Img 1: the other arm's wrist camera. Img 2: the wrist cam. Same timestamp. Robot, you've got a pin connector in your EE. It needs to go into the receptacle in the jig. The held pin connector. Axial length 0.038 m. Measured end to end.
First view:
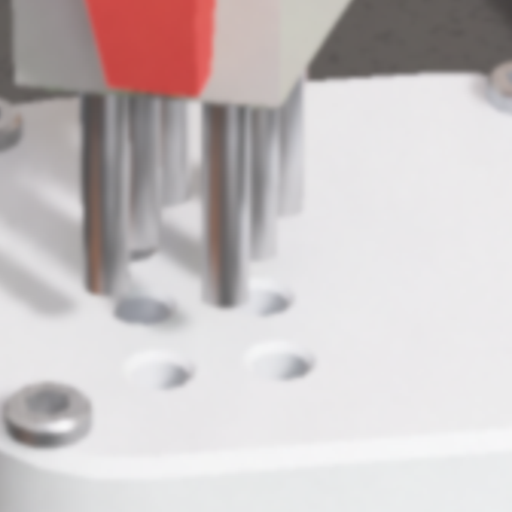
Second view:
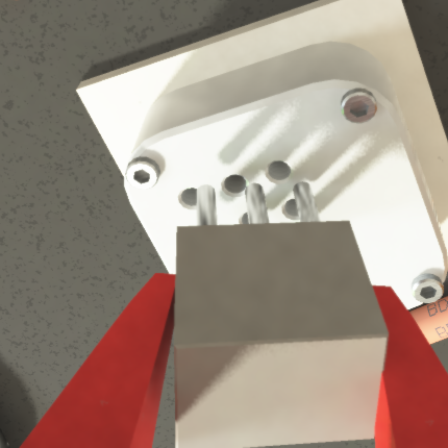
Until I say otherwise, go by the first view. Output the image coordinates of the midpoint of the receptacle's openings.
(200, 301)

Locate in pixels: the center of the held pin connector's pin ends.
(195, 247)

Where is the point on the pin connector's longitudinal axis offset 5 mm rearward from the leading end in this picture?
(195, 176)

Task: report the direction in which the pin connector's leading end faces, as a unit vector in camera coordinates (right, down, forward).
[0.00, 0.85, 0.52]

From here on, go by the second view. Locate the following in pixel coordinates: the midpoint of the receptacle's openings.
(243, 203)

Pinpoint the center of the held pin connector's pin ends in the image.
(253, 211)

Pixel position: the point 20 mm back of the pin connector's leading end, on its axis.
(265, 293)

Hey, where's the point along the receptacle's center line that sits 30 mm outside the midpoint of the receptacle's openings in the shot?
(229, 340)

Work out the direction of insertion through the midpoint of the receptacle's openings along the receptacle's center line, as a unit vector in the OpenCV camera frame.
[0.03, -0.42, 0.91]

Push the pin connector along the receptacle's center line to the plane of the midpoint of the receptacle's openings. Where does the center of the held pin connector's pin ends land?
(254, 200)

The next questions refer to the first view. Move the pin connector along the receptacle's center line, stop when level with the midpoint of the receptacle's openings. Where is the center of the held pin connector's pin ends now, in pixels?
(195, 286)

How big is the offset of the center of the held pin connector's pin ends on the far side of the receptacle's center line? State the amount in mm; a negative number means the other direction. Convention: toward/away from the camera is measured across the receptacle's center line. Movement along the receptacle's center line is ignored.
2

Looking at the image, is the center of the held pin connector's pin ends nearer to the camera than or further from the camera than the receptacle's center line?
further

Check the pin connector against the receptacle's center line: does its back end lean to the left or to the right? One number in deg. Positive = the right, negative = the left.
-1

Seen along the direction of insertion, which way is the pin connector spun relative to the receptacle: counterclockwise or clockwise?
It's spun clockwise.

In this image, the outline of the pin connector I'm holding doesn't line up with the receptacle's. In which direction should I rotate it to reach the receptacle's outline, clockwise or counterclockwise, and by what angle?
Counterclockwise, 23°.

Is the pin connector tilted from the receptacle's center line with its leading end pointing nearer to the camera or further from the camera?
nearer

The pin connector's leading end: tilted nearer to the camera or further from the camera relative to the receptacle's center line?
nearer
